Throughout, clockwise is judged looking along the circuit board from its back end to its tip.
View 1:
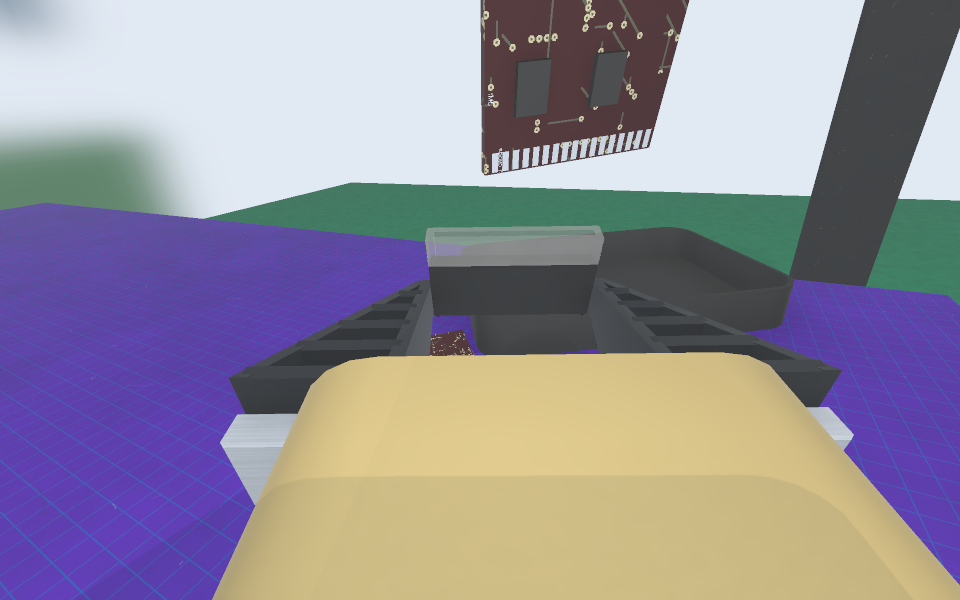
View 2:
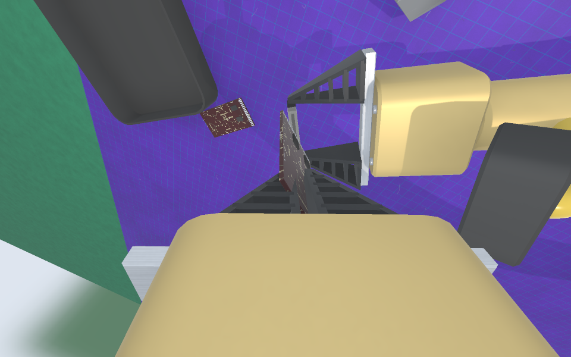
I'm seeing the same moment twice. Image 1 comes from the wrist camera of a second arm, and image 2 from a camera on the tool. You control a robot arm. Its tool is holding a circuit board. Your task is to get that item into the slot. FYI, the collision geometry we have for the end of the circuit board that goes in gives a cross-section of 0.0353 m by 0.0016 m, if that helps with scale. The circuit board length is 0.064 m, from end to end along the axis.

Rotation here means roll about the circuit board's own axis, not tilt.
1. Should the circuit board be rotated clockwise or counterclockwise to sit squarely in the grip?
clockwise
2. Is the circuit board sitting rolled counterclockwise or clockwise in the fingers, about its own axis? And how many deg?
counterclockwise, 28°
